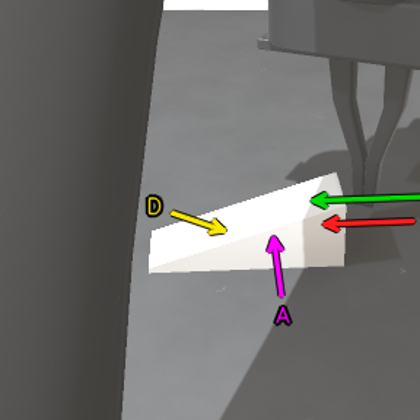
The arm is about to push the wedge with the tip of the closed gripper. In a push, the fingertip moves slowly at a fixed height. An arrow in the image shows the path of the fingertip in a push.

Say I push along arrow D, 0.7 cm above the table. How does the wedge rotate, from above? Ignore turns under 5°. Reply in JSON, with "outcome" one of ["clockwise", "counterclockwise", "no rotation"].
{"outcome": "counterclockwise"}
